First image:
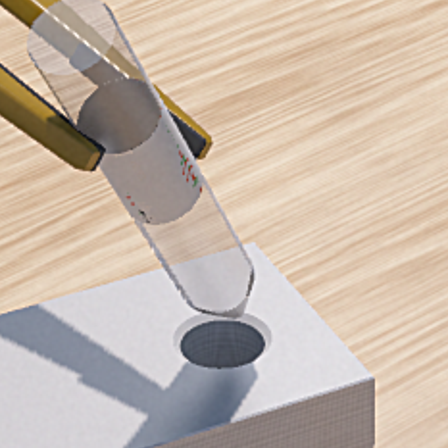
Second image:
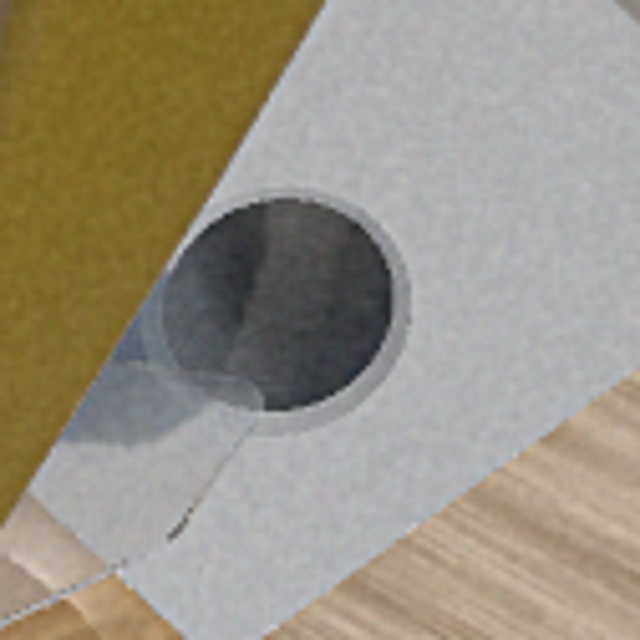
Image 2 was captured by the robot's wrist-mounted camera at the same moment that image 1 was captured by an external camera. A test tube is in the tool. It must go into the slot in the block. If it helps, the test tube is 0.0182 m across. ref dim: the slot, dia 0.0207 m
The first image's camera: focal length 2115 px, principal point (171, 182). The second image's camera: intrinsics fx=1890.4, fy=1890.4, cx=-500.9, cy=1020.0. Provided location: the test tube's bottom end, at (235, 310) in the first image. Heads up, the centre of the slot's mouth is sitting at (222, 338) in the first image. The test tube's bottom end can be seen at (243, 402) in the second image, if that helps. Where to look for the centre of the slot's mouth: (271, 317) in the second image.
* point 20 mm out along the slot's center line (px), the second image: (226, 414)
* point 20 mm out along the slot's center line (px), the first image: (219, 270)
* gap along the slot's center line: 9.5 mm

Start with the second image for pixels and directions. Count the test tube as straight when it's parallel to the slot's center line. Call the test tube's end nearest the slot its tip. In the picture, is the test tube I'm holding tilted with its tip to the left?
No

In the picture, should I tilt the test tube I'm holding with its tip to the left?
Yes

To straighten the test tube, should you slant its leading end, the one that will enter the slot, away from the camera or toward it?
away

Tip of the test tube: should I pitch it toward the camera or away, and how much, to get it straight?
Away, 6°
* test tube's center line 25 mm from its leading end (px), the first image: (206, 262)
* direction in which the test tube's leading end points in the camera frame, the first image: [0.29, 0.49, 0.82]
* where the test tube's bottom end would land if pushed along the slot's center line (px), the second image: (264, 357)

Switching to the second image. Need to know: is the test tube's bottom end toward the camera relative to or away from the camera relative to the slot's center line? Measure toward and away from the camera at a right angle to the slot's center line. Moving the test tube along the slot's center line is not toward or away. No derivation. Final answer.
away

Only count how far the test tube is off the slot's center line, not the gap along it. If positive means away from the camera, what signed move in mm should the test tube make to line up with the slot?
-3.8 mm
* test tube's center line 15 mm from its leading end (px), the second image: (127, 454)
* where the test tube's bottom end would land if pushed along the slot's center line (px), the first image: (236, 342)
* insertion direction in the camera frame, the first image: [0.04, 0.85, 0.53]
